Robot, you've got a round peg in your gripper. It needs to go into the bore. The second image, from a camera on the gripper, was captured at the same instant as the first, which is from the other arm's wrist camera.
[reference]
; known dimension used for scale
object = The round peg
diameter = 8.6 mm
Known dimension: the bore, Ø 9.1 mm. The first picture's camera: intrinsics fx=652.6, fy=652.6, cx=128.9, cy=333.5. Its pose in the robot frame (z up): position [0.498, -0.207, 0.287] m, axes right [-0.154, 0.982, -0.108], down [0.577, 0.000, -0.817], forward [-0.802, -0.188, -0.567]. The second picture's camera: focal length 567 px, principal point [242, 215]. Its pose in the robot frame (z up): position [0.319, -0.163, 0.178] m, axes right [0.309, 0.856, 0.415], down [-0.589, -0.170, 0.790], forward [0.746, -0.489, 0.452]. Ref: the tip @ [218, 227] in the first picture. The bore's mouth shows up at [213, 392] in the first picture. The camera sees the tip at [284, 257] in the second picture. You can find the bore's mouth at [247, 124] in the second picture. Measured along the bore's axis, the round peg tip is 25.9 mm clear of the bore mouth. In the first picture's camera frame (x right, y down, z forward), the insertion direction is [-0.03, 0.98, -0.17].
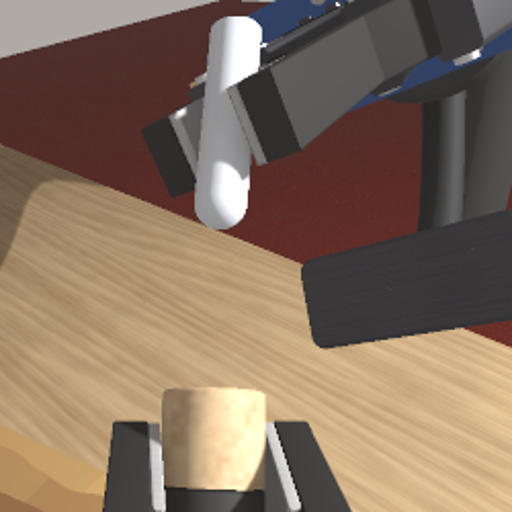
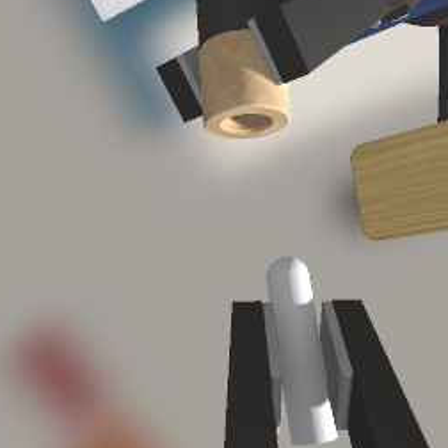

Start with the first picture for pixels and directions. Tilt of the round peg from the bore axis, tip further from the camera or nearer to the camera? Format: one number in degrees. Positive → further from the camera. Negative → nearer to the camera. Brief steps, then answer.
Tip at [218, 227]
30 mm back along its center line: [233, 57]
If it were straight, that would be at [220, 59]
The difference has a component of 2.0 px nearer to the camera
At about 3.47 px/mm, that's 2.0 / 3.47 = 0.6 mm
Its rear end leans asin(0.6 / 30) = 1° that way, so its tip points further from the camera
Answer: +1

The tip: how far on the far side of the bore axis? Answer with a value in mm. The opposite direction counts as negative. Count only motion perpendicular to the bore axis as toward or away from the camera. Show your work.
The first picture: tip at [218, 227], bore at [213, 392]
The second picture: tip at [284, 257], bore at [247, 124]
Let g be the gap along the axis, d the offset away from the first picture's camera, and s the offset to the right in the first picture
s ≈ 0.5 mm
In the first picture it looks 26.6 mm out along the axis: 1.0 g - 0.09 d = 26.6
In the second picture it looks 5.3 mm across the axis (right is positive): -0.53 d + 0.85 s = 5.3
Solving: g = 25.8 mm, d = -9.2 mm
Answer: -9.2

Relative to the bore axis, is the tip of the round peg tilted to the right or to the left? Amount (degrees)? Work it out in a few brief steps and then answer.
Tip at [218, 227]
30 mm back along its center line: [233, 57]
If it were straight, that would be at [220, 59]
The difference has a component of 13.4 px to the right
At about 5.96 px/mm, that's 13.4 / 5.96 = 2.2 mm
Its rear end leans asin(2.2 / 30) = 4° that way, so its tip points to the left
Answer: Left, 4°

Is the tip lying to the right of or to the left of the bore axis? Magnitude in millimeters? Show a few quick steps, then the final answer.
Tip at [218, 227], bore at [213, 392]
Gap along the axis ≈ 25.9 mm
Pushed straight in, it lands at [216, 386]
Its miss has a component of 3.2 px to the right
Scale that way ≈ 6.21 px/mm
Offset = 3.2 / 6.21 = 0.5 mm
Answer: Right, 0.5 mm
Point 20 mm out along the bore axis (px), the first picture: [214, 277]
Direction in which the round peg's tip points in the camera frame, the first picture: [-0.11, 0.98, -0.15]
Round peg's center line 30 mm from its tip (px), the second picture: [309, 413]
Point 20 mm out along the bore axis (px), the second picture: [254, 223]
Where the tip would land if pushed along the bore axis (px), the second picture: [273, 135]
